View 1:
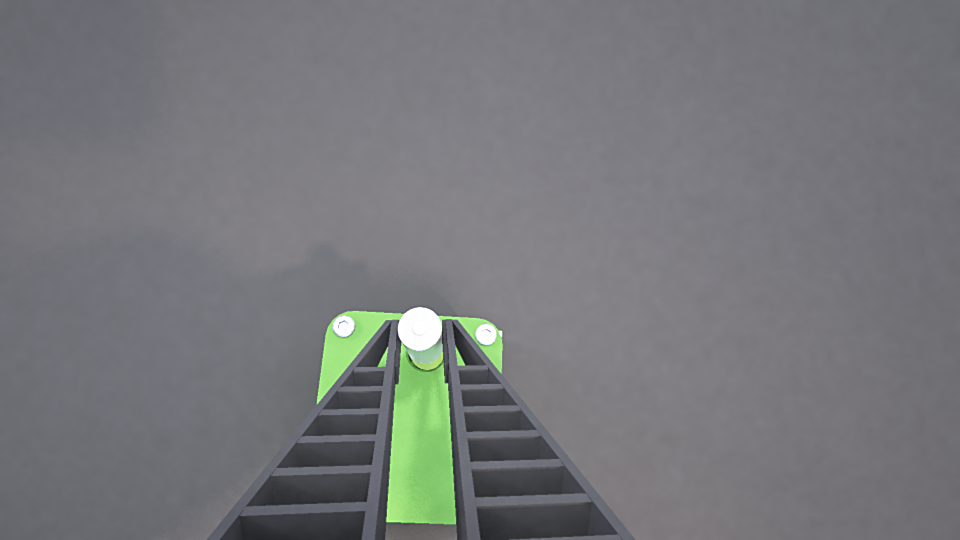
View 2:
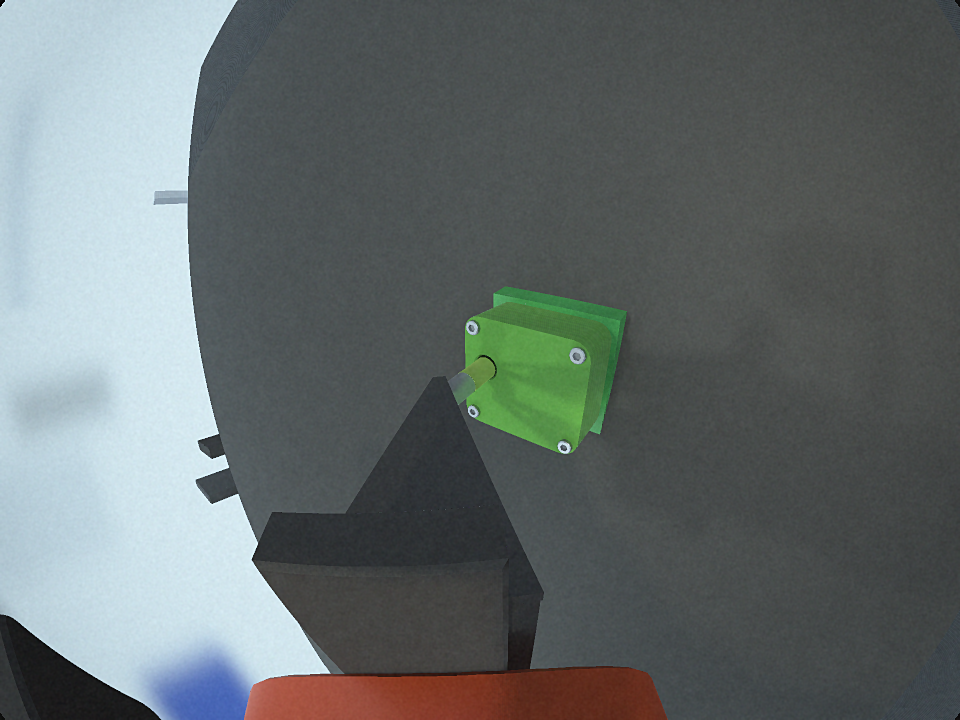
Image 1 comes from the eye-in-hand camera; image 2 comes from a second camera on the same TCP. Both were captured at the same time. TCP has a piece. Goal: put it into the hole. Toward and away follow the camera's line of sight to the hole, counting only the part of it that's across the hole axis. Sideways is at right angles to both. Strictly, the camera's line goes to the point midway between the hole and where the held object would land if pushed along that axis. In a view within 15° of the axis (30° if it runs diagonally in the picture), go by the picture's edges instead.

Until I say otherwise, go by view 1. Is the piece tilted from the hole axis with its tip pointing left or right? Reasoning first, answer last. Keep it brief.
Tip at [427, 353]
30 mm back along its center line: [422, 337]
If it were straight, that would be at [426, 332]
The difference has a component of 4.1 px left
At about 3.79 px/mm, that's 4.1 / 3.79 = 1.1 mm
Its rear end leans asin(1.1 / 30) = 2° that way, so its tip points right
Answer: Right
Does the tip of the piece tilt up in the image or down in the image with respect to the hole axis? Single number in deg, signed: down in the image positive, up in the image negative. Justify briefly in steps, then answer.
Tip at [427, 353]
30 mm back along its center line: [422, 337]
If it were straight, that would be at [426, 332]
The difference has a component of 5.6 px down in the image
At about 3.71 px/mm, that's 5.6 / 3.71 = 1.5 mm
Its rear end leans asin(1.5 / 30) = 3° that way, so its tip points up in the image
Answer: -3
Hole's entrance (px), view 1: [426, 351]
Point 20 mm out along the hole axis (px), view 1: [425, 338]
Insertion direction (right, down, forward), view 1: [-0.08, 0.32, 0.94]
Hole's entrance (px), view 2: [485, 367]
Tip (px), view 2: [485, 367]
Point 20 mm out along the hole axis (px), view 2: [458, 384]
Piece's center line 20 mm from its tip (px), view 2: [460, 386]
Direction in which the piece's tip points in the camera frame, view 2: [0.54, -0.40, 0.74]
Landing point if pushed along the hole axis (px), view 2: [486, 366]
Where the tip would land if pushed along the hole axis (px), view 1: [427, 353]
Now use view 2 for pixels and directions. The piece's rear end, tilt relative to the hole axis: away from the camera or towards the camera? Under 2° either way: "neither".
neither
